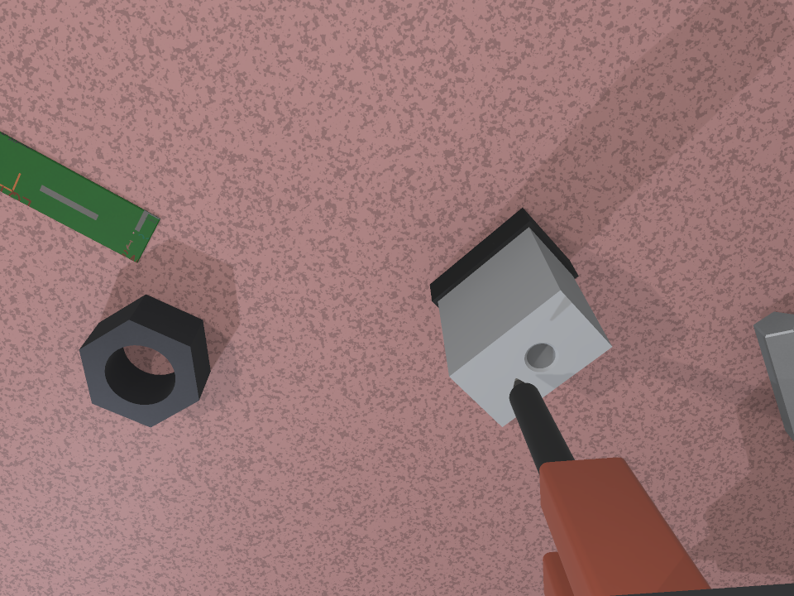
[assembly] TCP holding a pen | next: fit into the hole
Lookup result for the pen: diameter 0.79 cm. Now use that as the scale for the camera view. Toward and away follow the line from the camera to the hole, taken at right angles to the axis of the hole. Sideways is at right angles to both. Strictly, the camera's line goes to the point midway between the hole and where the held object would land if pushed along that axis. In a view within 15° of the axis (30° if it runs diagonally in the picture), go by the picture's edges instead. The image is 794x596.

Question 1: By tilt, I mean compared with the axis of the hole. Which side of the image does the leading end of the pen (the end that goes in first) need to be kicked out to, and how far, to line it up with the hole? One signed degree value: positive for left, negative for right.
-3°

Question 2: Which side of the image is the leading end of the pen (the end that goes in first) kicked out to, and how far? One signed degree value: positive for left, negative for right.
3°

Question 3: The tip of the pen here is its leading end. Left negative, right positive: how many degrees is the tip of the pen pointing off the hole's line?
-3°

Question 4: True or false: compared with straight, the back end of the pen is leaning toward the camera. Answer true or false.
true

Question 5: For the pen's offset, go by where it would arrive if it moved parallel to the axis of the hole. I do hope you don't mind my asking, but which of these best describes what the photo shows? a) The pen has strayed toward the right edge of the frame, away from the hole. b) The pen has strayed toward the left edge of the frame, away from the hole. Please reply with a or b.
b
